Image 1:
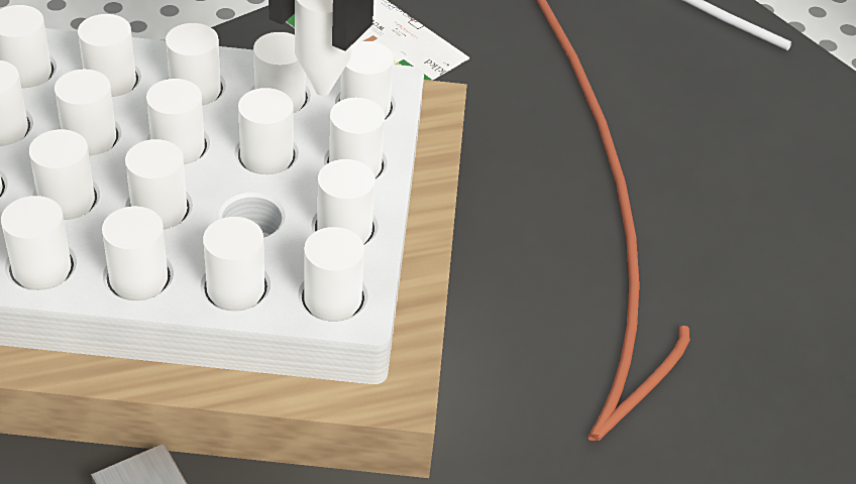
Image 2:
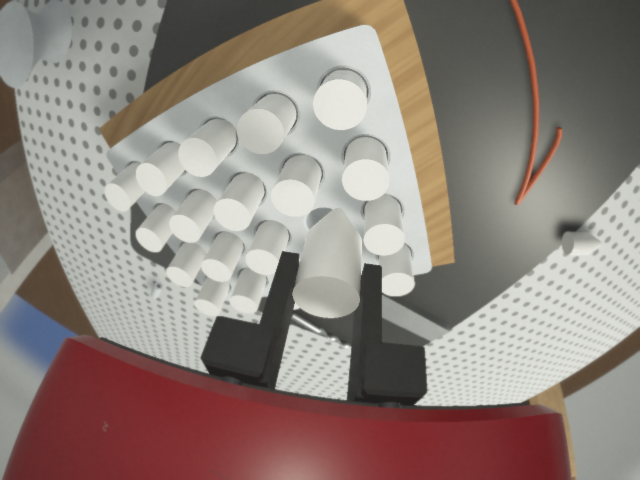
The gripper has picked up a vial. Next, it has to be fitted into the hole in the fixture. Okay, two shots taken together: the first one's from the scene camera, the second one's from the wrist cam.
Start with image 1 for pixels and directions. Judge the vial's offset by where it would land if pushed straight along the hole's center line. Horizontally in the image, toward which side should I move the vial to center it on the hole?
The left.

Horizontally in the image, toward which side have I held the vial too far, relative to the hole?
The right.

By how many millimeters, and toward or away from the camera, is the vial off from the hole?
29.5 mm away from the camera.
